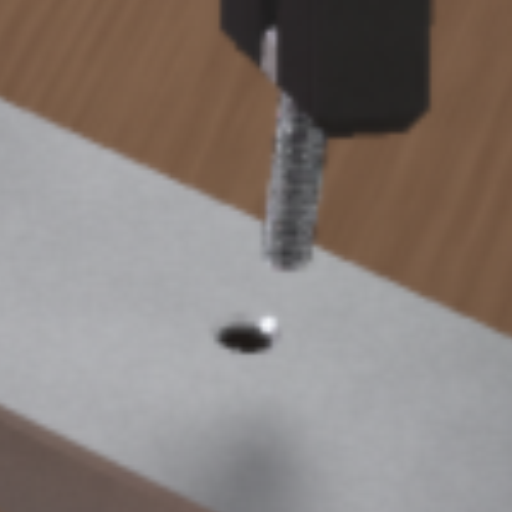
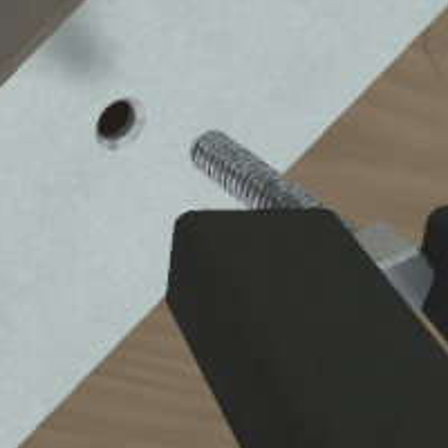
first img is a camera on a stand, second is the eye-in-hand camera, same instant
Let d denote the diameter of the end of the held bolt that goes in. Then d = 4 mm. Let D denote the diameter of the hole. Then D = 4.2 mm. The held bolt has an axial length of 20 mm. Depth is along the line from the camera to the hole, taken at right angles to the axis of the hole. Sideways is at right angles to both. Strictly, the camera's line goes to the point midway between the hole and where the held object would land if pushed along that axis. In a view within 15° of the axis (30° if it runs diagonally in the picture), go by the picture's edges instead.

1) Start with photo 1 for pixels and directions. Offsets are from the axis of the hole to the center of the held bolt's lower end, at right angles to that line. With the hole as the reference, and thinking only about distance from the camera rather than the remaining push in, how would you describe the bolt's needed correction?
Further from the camera
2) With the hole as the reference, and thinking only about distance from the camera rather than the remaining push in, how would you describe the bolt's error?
Closer to the camera than the target
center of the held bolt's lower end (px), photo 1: (286, 258)
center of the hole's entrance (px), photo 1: (246, 332)
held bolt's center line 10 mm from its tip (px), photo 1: (299, 149)
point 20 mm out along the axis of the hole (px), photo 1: (271, 118)
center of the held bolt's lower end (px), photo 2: (206, 148)
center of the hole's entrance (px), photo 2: (121, 124)
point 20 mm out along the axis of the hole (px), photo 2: (277, 247)
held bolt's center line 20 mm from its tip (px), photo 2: (397, 289)
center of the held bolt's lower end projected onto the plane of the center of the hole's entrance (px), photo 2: (144, 102)
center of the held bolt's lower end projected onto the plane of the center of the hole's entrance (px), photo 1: (275, 348)
